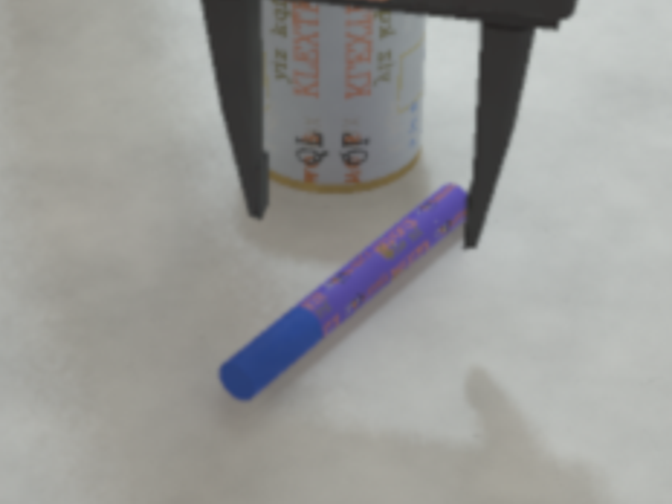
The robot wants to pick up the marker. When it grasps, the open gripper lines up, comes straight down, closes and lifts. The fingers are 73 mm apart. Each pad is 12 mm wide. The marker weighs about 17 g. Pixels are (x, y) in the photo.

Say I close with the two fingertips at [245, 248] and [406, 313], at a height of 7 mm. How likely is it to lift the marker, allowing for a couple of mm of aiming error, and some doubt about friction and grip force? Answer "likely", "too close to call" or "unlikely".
likely
